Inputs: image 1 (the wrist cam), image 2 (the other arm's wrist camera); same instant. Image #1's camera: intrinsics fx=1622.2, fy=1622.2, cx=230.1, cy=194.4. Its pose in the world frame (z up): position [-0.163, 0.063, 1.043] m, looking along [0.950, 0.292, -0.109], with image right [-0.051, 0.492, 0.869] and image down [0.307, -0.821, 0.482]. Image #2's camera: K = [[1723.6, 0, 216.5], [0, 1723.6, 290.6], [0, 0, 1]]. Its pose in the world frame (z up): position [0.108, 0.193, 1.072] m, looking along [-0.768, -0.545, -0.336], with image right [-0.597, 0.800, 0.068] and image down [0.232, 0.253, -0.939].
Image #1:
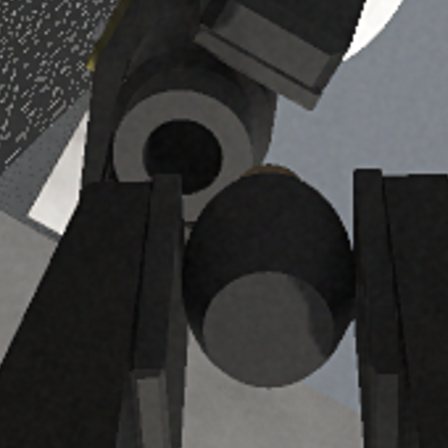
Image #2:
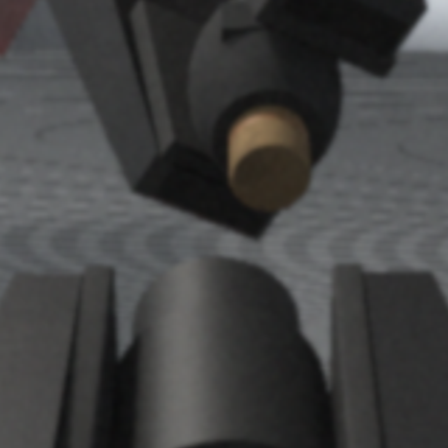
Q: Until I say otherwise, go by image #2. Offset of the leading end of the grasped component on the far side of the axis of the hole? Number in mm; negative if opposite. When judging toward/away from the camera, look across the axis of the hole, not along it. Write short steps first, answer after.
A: Image #2: leading end at (271, 178), hole at (216, 328)
Image #1: leading end at (269, 197), hole at (182, 157)
Let g be the gap along the axis, d the offset away from image #2's camera, and s the offset to the right in image #2
s ≈ 5.9 mm
In image #2 it looks 13.2 mm out along the axis: 0.55 g - 0.83 d + 0.03 s = 13.2
In image #1 it looks 9.1 mm across the axis (right is positive): -0.96 d + 0.3 s = 9.1
Solving: g = 12.2 mm, d = -7.6 mm
=> -7.6
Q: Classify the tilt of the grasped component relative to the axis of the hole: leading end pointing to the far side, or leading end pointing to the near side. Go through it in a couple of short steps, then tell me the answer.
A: Leading end at (271, 178)
20 mm back along its center line: (264, 73)
If it were straight, that would be at (260, 82)
The difference has a component of 9.2 px to the near side
At about 9.17 px/mm, that's 9.2 / 9.17 = 1.0 mm
Its tail end leans asin(1.0 / 20) = 3° that way, so its leading end points to the far side
=> Far side
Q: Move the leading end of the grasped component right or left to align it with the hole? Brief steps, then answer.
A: Leading end at (271, 178), hole at (216, 328)
Gap along the axis ≈ 12.0 mm
Pushed straight in, it lands at (278, 247)
Its miss has a component of 69.0 px right
Scale that way ≈ 11.77 px/mm
Offset = 69.0 / 11.77 = 5.9 mm
=> Left
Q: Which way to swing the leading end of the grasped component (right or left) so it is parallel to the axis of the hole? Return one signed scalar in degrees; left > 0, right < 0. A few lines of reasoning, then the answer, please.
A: Leading end at (271, 178)
20 mm back along its center line: (264, 73)
If it were straight, that would be at (260, 82)
The difference has a component of 5.0 px right
At about 10.08 px/mm, that's 5.0 / 10.08 = 0.5 mm
Its tail end leans asin(0.5 / 20) = 1° that way, so its leading end points left
=> -1
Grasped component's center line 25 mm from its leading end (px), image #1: (268, 316)
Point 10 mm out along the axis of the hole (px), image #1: (171, 193)
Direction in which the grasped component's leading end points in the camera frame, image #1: [0.02, -0.39, 0.92]
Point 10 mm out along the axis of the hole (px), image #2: (213, 268)
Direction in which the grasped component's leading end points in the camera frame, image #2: [0.01, 0.58, -0.82]
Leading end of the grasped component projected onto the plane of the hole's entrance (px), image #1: (275, 153)
